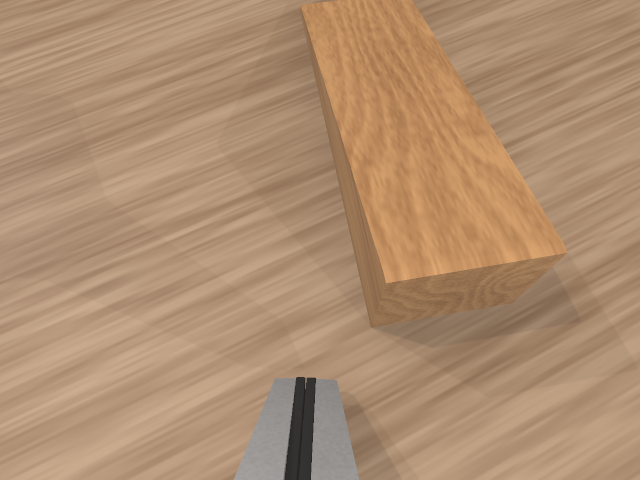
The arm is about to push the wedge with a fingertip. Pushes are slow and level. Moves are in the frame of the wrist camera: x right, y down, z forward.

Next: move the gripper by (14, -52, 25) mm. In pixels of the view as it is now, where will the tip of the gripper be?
(365, 146)

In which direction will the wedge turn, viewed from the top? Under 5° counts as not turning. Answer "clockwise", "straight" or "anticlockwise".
straight

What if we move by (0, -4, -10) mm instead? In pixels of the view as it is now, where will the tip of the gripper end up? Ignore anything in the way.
(304, 383)

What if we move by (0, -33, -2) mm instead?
(305, 224)
